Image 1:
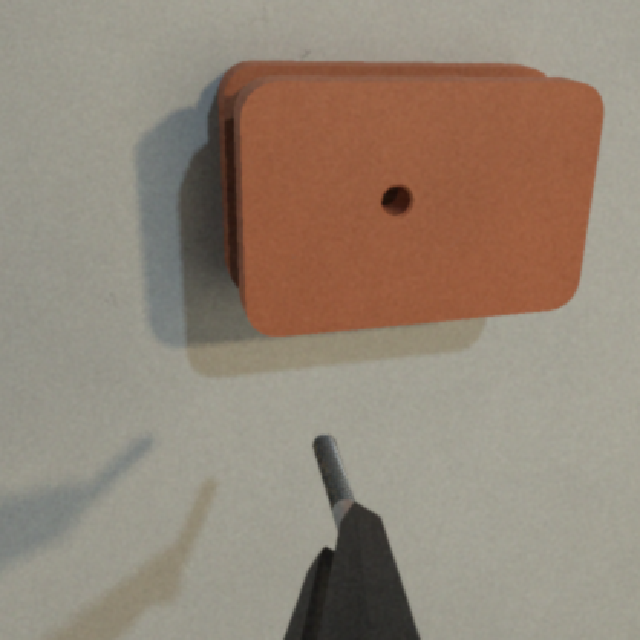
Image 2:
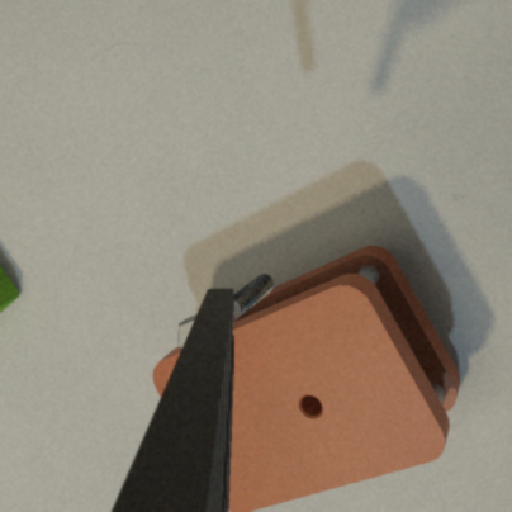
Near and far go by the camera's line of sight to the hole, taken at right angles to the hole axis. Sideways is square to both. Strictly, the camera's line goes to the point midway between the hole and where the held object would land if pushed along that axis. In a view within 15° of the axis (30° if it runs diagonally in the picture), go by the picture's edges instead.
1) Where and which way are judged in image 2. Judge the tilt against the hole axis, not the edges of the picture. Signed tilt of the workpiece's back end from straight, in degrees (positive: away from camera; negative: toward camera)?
-5°
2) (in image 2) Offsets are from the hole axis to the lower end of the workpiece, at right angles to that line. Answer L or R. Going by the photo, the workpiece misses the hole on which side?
L
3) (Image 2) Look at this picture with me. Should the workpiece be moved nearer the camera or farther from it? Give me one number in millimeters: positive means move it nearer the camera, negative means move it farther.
-31.3 mm
